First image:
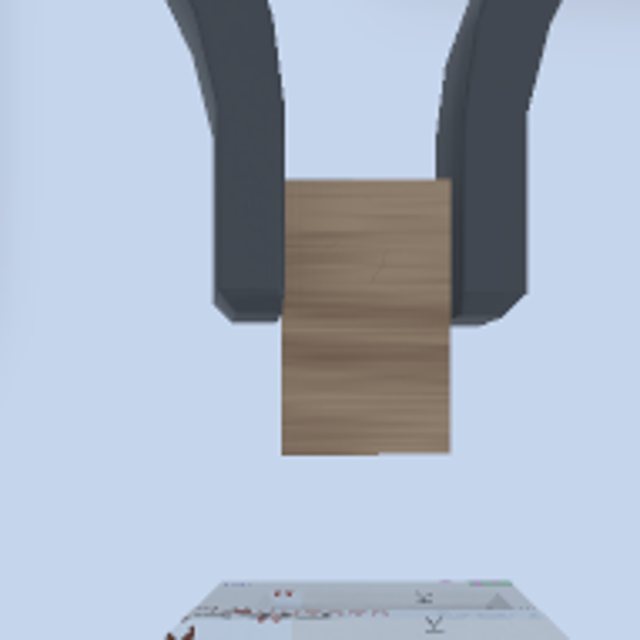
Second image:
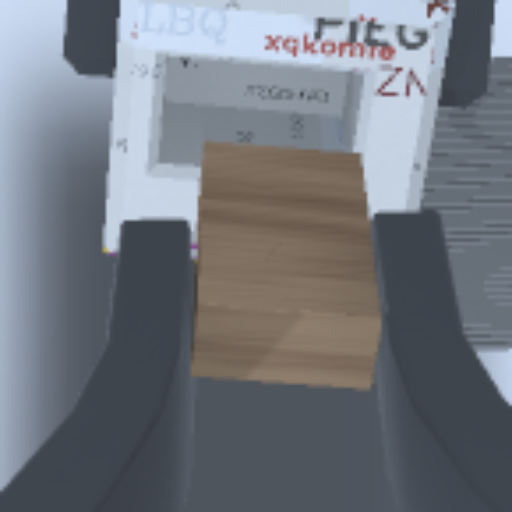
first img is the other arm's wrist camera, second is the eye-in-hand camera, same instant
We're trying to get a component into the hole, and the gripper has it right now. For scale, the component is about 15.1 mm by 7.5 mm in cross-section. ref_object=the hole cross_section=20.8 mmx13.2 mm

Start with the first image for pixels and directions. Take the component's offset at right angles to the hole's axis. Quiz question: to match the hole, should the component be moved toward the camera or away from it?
Away from it
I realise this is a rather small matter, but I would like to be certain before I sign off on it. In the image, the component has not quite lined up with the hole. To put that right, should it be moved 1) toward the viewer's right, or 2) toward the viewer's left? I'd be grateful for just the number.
1
